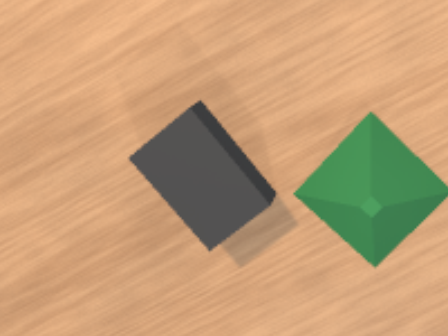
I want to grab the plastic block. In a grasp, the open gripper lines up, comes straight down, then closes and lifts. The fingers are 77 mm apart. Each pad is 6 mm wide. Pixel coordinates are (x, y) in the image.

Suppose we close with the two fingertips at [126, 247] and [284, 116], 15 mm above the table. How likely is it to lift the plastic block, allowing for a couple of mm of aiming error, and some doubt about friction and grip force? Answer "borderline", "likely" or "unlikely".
borderline
